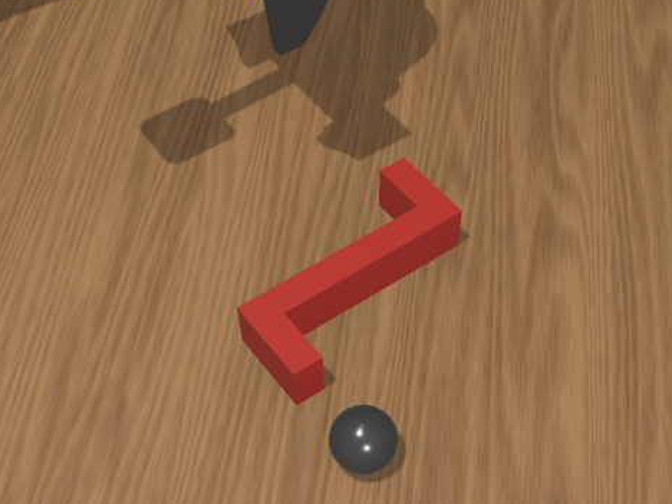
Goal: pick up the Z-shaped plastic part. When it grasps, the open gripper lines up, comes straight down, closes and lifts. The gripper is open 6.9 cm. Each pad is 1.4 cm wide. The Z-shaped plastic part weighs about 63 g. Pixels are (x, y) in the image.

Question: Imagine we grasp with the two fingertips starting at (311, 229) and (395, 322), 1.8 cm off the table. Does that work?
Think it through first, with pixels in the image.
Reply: Way in: clear.
The fingers overlap it by 0.7 cm from their tips.
Width at the pads: 1.4 cm
Once gripped, the pads press on it head-on.
Weight: about 63 g
Center of mass: (353, 274), 0.3 cm horizontally from the middle of where it's gripped
The pads can hold that.
Answer: Yes.
